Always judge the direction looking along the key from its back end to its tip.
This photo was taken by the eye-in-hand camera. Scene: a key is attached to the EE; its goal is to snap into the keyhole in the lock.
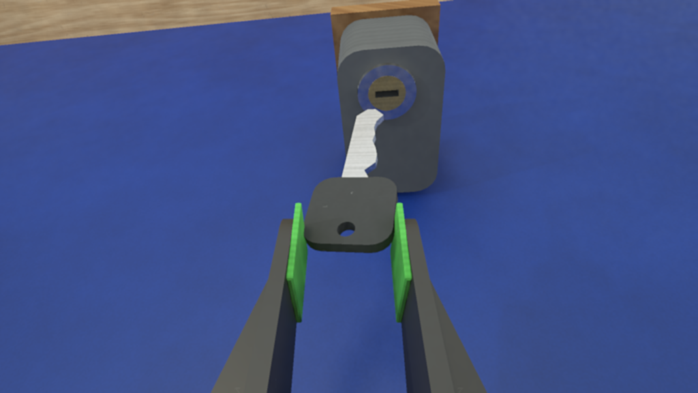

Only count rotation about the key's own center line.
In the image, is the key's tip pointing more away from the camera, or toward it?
Away
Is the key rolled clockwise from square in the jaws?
No
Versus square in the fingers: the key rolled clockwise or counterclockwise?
Counterclockwise
